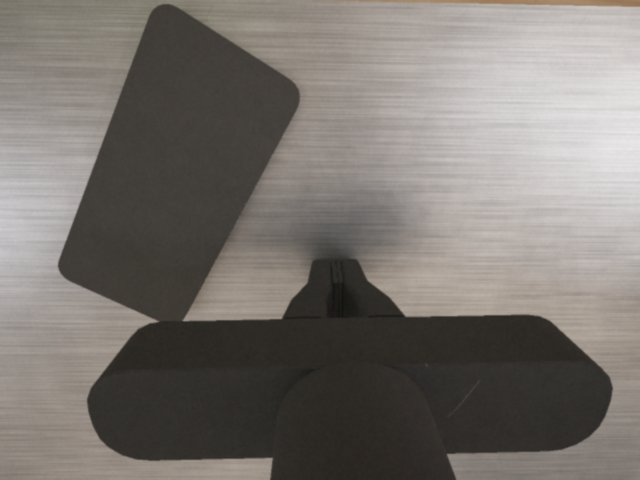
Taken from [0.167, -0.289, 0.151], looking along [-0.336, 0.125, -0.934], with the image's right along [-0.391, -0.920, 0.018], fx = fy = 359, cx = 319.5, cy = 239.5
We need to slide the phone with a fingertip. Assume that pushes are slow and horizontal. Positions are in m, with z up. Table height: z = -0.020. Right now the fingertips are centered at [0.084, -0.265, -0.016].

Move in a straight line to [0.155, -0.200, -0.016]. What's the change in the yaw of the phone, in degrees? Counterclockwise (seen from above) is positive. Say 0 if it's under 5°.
-28

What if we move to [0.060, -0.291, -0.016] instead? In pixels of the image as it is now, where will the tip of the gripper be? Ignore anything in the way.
[396, 298]

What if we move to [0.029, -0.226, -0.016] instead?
[307, 381]
